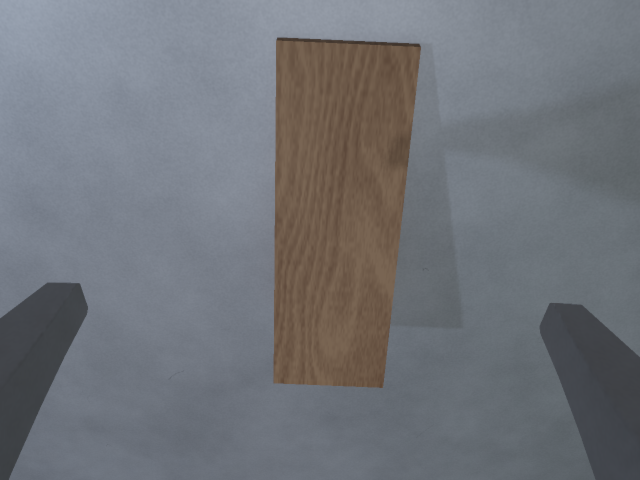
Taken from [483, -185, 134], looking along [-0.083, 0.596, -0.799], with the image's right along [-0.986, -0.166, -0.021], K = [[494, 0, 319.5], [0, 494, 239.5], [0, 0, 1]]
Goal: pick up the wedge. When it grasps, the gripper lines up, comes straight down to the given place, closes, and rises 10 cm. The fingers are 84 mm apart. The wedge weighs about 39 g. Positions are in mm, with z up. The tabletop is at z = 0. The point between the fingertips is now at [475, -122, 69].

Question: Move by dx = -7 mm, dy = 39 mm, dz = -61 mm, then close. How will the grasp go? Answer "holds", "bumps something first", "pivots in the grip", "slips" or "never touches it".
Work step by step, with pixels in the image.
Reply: Open fingertips: [195, 257] and [450, 268]
Their height above the table: 8 mm
Way in: clear.
The fingers overlap it by 14 mm from their tips.
Width at the pads: 36 mm
Once gripped, the pads press on it head-on.
Weight: about 39 g
Center of mass: [334, 262], 2 mm horizontally from the middle of where it's gripped
The pads can hold that.
Answer: holds

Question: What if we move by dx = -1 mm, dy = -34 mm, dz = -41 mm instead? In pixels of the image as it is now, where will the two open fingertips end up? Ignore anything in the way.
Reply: [152, 42] and [553, 60]

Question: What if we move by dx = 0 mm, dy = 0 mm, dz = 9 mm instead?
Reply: [61, 334] and [563, 354]

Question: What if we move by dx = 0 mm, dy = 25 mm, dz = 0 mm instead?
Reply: [98, 379] and [493, 396]

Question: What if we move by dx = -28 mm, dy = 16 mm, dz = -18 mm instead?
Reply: [244, 308] and [601, 323]
